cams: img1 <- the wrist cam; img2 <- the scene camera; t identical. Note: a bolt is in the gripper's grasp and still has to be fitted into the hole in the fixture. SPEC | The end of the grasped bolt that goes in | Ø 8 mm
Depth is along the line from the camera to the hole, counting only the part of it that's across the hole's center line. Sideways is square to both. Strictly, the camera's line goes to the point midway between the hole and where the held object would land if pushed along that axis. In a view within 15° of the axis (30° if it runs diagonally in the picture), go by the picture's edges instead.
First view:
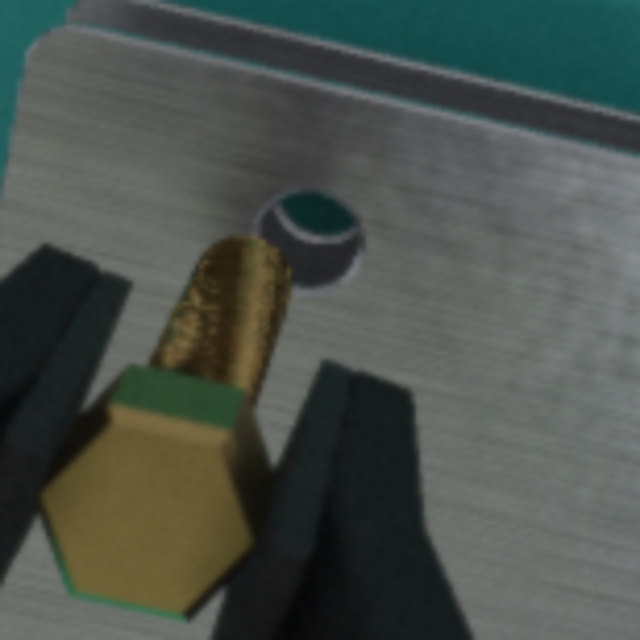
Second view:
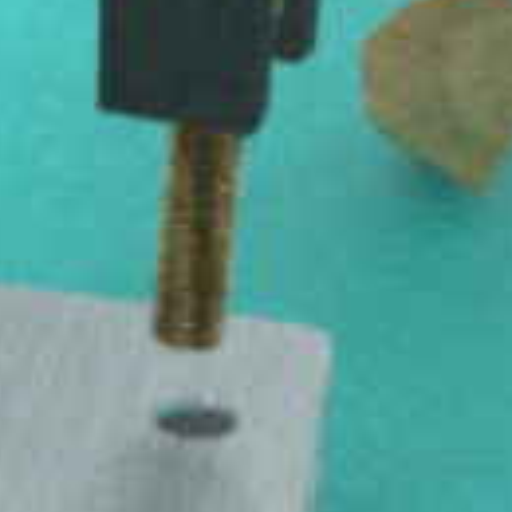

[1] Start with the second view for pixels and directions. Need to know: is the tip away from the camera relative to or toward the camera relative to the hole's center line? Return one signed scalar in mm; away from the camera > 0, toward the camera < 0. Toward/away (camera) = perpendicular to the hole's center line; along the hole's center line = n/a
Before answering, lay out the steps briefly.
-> The second view: tip at (186, 337), hole at (195, 417)
The first view: tip at (243, 281), hole at (307, 242)
Let g be the gap along the axis, d the offset away from the second view's camera, and s the offset to the right in the second view
s ≈ -1.6 mm
In the second view it looks 8.5 mm out along the axis: 0.87 g + 0.49 d = 8.5
In the first view it looks -3.8 mm across the axis (right is positive): -0.99 d - 0.16 s = -3.8
Solving: g = 7.5 mm, d = 4.1 mm
=> 4.1
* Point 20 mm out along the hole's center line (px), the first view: (281, 322)
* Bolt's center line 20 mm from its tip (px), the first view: (209, 366)
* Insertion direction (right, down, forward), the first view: [0.01, -0.25, 0.97]
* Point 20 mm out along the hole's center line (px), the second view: (209, 252)
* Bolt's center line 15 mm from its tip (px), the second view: (198, 213)
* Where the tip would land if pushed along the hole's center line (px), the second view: (181, 398)
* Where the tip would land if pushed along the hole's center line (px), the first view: (254, 253)
